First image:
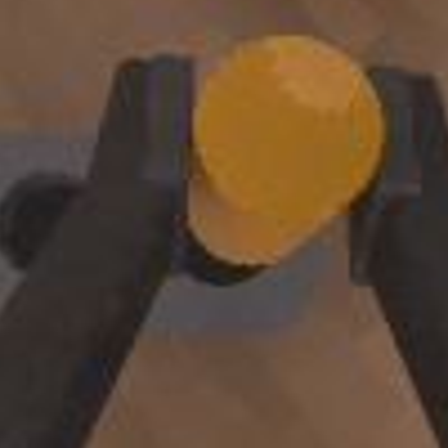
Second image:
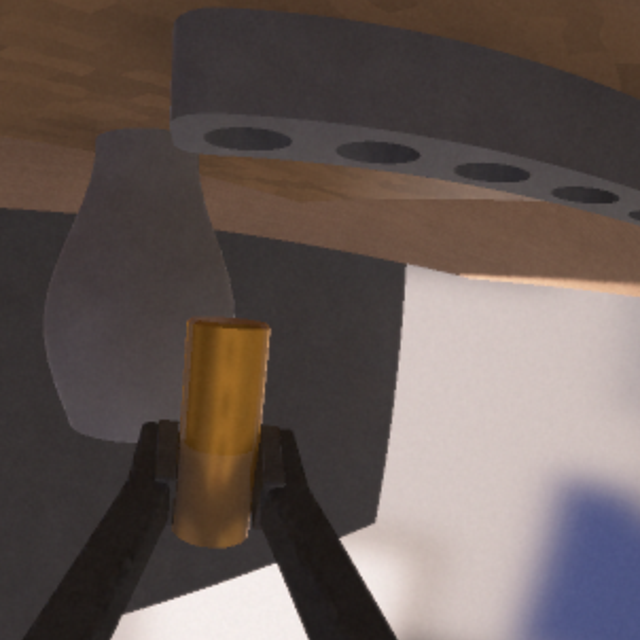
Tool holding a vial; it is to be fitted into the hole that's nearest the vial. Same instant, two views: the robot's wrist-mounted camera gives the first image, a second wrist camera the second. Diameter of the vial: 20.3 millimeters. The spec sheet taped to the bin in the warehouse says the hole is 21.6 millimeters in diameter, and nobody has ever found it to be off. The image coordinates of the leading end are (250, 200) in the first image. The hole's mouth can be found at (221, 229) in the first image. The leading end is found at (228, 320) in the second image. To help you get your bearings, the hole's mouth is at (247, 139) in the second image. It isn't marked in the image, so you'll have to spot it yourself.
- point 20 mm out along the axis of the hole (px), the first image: (226, 219)
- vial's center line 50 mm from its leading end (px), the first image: (284, 136)
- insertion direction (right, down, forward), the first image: [0.03, 0.28, 0.96]
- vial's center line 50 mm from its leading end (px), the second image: (212, 511)
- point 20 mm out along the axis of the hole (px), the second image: (244, 219)
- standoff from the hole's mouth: 45 mm
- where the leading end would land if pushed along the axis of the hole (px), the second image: (236, 139)
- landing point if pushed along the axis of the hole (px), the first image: (235, 226)

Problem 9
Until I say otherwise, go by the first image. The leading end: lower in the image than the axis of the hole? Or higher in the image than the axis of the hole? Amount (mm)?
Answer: higher, 1 mm

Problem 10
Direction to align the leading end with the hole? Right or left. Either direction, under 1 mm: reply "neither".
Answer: left

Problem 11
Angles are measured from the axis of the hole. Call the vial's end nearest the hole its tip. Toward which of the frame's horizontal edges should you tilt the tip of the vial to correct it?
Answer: Toward the top edge
